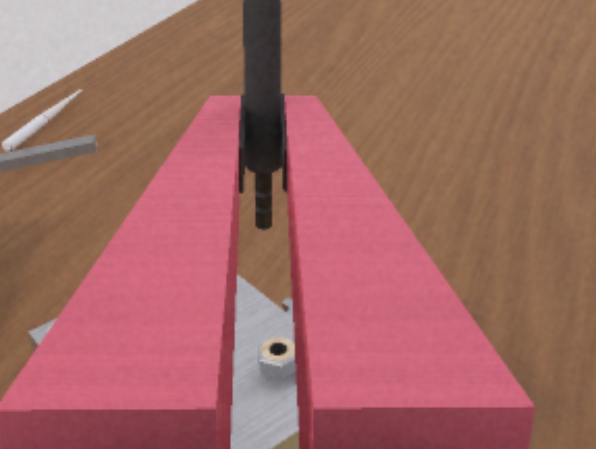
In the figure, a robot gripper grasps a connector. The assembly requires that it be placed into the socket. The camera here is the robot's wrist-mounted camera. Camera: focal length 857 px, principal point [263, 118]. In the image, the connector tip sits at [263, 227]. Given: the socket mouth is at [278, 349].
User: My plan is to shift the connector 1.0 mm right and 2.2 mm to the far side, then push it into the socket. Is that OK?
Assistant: Not yet. Tilt the connector's tail end 4° left and 4° to the near side, pivoting on its tip. Then make that move, and guide it straight in.
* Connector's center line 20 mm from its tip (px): [263, 138]
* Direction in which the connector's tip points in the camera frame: [0.01, 0.92, 0.39]
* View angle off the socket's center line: 48°
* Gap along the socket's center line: 34.5 mm
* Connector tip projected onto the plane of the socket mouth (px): [274, 356]
